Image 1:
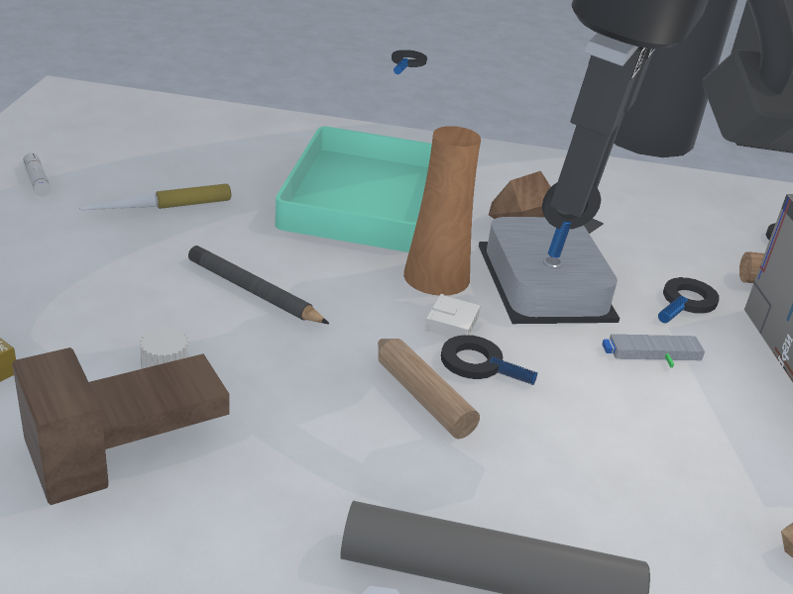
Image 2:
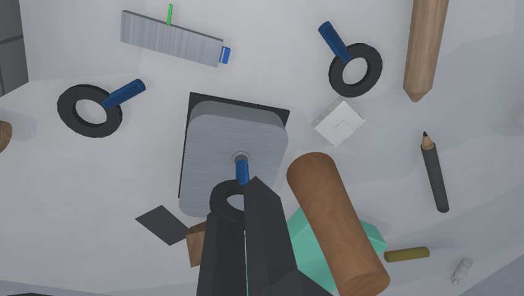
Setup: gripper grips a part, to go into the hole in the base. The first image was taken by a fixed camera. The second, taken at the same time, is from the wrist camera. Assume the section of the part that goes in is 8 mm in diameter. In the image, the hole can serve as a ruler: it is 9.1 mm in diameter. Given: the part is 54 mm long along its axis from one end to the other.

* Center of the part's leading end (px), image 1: [553, 254]
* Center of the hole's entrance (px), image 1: [553, 260]
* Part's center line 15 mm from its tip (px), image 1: [560, 234]
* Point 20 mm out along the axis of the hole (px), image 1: [559, 232]
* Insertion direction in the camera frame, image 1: [-0.10, 0.83, 0.55]
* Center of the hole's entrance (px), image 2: [241, 160]
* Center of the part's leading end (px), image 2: [241, 164]
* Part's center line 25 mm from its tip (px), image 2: [243, 188]
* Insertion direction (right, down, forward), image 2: [-0.14, -0.54, 0.83]
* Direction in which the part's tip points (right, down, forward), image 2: [-0.09, -0.46, 0.88]
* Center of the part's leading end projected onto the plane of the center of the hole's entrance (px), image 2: [241, 160]
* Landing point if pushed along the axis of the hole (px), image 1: [552, 260]
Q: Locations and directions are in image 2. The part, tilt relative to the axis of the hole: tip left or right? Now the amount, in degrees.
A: 2° right
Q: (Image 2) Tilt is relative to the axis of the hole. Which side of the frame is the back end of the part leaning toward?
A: Left
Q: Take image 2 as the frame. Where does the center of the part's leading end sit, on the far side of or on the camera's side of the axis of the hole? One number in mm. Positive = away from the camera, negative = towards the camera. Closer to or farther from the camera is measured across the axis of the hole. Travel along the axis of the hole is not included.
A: 1
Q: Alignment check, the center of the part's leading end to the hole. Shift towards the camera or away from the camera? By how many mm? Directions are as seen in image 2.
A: 1 mm towards
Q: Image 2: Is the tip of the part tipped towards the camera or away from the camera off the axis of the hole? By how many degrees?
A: 6° away
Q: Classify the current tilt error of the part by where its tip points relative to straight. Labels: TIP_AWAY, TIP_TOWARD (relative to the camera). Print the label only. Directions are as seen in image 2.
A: TIP_AWAY
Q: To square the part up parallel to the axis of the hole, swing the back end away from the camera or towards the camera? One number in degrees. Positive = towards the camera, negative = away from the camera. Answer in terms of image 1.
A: -3
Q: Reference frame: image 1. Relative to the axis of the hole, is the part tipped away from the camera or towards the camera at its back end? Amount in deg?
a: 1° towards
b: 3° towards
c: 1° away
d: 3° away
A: b
